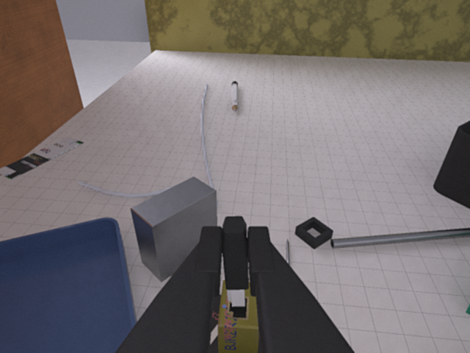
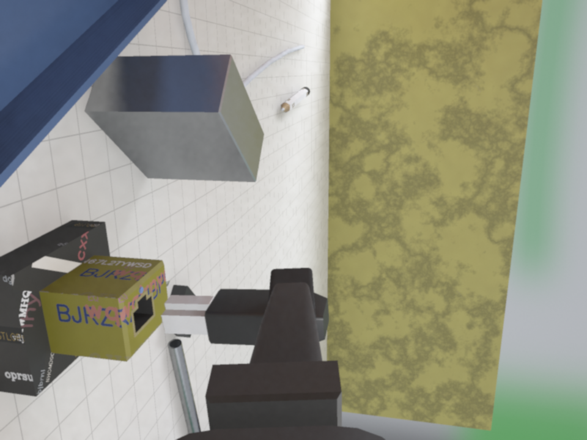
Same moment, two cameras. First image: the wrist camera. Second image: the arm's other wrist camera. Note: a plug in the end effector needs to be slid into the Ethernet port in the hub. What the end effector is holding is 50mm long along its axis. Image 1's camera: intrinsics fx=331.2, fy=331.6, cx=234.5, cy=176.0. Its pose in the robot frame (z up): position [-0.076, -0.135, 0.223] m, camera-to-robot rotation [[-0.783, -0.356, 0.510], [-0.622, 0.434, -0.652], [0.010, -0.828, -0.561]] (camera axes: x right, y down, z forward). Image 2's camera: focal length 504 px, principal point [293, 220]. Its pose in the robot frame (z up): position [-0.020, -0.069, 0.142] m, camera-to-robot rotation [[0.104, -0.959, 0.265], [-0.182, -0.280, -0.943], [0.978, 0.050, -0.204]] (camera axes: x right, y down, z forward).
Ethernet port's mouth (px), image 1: [240, 307]
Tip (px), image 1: [238, 297]
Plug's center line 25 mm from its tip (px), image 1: [236, 263]
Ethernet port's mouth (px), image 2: [143, 313]
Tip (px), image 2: [170, 314]
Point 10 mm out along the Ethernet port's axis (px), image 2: [172, 316]
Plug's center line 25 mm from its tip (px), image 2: [245, 316]
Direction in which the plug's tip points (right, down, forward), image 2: [-0.98, 0.01, 0.20]
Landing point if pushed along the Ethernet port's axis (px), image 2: [142, 311]
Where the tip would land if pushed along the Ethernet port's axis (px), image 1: [238, 308]
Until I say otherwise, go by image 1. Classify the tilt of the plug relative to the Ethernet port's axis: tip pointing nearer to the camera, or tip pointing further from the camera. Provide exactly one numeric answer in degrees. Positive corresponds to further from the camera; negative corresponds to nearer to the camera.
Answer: -1
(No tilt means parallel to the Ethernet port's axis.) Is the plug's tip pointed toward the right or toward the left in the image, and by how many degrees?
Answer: Toward the right, 3°
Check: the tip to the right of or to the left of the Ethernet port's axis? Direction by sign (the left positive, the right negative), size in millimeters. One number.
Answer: 1.0
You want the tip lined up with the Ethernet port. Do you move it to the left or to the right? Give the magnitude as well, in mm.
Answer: 1.0 mm right
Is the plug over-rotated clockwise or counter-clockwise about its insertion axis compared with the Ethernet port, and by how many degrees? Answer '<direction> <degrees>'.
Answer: counter-clockwise 4
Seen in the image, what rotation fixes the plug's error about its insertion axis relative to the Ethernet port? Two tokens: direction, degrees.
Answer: clockwise 4
